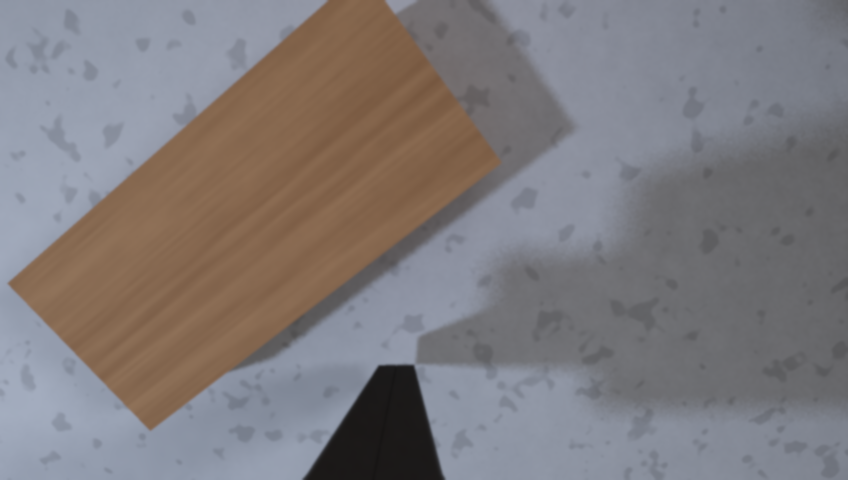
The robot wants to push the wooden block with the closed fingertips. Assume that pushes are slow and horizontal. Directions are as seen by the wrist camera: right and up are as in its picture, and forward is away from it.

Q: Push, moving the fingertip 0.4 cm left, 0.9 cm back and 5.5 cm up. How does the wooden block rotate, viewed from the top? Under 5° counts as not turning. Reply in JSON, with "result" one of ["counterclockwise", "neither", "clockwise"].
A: {"result": "counterclockwise"}
